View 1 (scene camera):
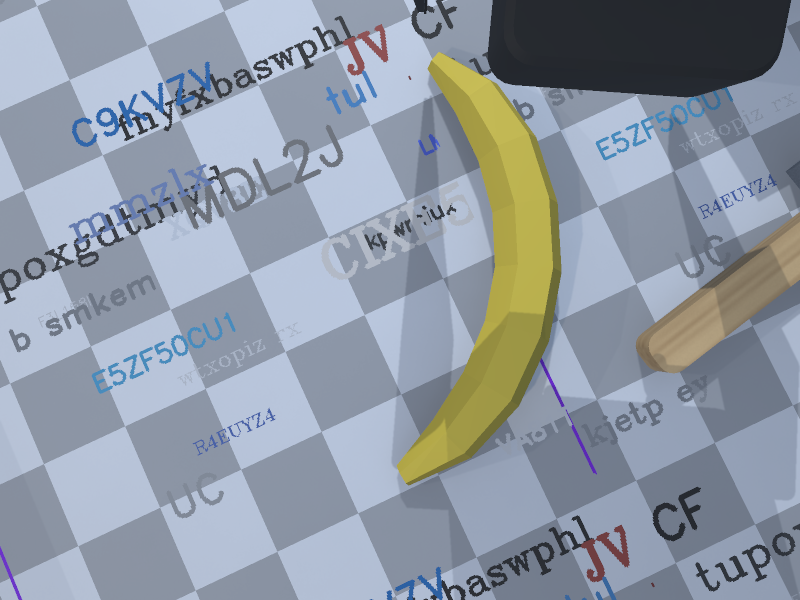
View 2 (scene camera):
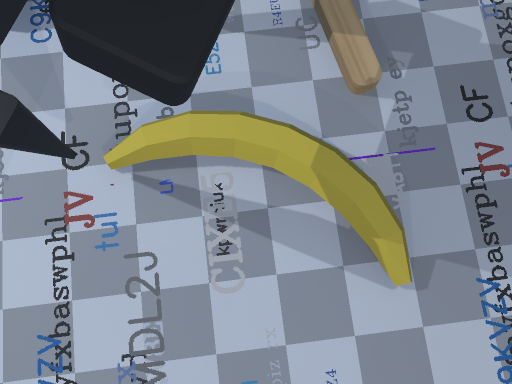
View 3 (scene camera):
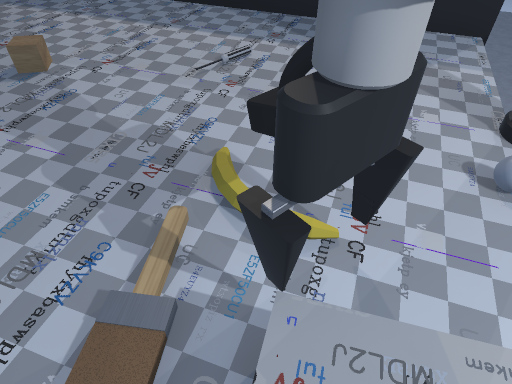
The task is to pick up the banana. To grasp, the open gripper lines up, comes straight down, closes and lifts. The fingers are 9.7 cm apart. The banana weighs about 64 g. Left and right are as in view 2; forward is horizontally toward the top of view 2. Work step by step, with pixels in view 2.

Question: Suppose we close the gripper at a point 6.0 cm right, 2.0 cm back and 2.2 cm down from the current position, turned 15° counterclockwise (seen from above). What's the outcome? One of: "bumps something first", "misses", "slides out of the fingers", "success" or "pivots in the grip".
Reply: Open fingertips: [211, 202] and [234, 40]
Their height above the table: 0.8 cm
Way in: clear.
The fingers overlap it by 1.5 cm from their tips.
Width at the pads: 2.5 cm
Once gripped, the pads press on it head-on.
Weight: about 64 g
Center of mass: [275, 163], 3.4 cm horizontally from the middle of where it's gripped
The pads can hold that.
Answer: success
